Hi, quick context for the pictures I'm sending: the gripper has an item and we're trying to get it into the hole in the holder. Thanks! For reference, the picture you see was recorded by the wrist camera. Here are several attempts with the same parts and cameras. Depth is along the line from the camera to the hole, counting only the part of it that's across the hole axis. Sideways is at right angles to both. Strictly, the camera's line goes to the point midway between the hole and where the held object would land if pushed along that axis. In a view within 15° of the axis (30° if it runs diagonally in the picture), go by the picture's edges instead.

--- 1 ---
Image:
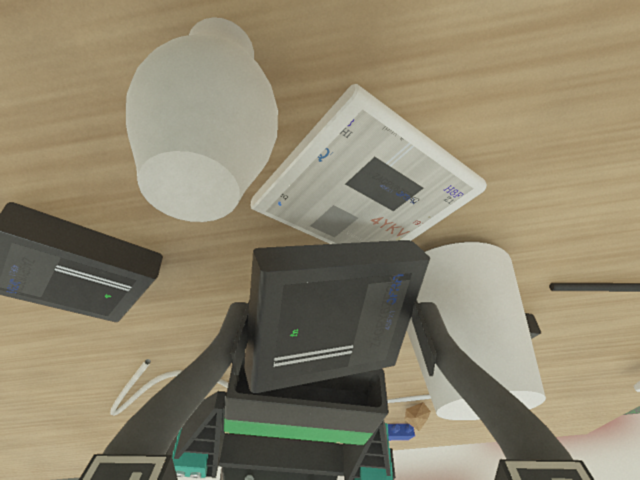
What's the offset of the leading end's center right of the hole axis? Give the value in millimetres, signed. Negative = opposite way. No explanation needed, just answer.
2.2
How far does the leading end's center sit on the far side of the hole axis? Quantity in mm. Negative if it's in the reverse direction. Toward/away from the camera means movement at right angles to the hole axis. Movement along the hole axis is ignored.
1.4
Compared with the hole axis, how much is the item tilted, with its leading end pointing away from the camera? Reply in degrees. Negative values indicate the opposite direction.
-14
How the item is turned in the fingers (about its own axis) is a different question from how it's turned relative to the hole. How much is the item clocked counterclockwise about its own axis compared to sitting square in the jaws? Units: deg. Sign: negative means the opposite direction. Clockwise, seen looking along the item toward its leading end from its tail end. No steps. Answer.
22
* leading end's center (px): (323, 365)
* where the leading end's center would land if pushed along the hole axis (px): (316, 381)
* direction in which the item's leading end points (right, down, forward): [-0.14, 0.87, 0.47]
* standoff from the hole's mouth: 14.3 mm

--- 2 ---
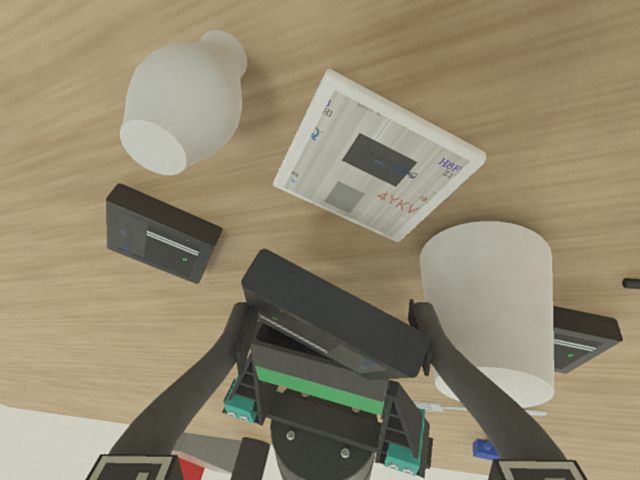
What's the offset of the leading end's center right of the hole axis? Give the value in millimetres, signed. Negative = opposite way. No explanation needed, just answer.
-1.9
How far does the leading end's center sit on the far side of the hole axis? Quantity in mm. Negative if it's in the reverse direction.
-4.5
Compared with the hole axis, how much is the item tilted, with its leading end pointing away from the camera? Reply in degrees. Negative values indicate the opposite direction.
26
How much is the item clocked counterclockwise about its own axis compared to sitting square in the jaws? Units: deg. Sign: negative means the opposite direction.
-27
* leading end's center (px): (316, 332)
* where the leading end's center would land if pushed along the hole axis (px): (317, 350)
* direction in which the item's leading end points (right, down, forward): [-0.13, 0.35, 0.93]
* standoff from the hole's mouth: 15.1 mm

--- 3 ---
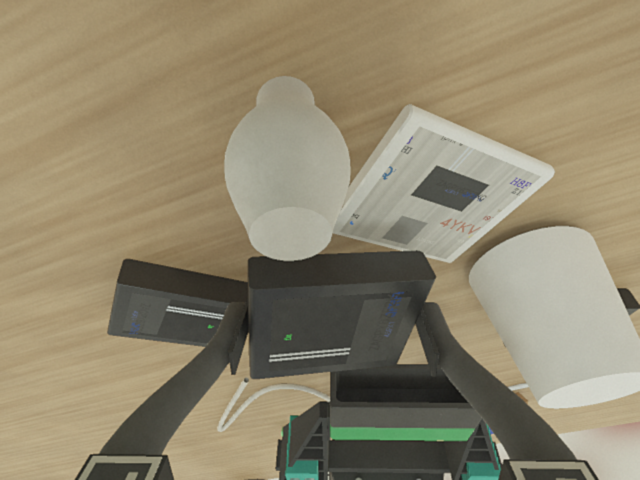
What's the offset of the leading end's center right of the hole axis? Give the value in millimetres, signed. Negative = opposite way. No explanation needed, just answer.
-34.6
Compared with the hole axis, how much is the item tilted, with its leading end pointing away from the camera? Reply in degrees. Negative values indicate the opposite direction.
-4
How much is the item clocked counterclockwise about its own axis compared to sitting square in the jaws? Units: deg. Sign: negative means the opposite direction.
11
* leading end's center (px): (324, 356)
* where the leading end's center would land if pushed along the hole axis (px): (325, 380)
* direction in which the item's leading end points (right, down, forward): [-0.11, 0.75, 0.65]
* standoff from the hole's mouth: 20.4 mm
